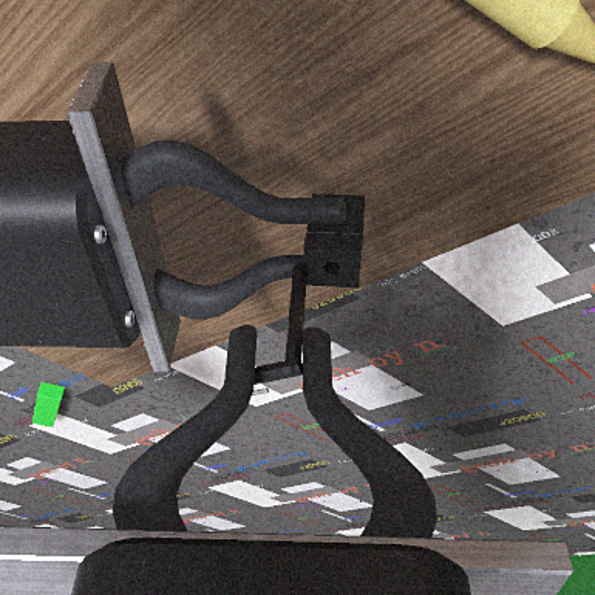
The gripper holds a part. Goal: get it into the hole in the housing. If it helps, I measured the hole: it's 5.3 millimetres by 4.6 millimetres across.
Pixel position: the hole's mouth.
(331, 268)

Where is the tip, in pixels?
(300, 267)

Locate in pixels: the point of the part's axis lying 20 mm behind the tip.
(296, 315)

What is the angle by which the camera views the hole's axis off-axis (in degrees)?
45

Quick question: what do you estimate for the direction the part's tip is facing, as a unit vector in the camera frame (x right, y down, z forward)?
[0.07, -0.69, 0.72]

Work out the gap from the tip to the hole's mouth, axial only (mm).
3

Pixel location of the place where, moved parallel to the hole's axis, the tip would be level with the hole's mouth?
(301, 259)

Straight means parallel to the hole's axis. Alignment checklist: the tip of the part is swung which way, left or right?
left

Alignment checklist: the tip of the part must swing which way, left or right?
right

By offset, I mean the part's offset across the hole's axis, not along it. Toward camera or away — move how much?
2 mm away from the camera.

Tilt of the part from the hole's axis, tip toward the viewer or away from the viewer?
away

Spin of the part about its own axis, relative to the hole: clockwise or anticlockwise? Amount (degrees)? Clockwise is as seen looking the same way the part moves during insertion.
Unclear from this view: probably between 8° clockwise and 25° anticlockwise. I'd look again from closer, or from another side.

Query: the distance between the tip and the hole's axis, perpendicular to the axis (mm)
9
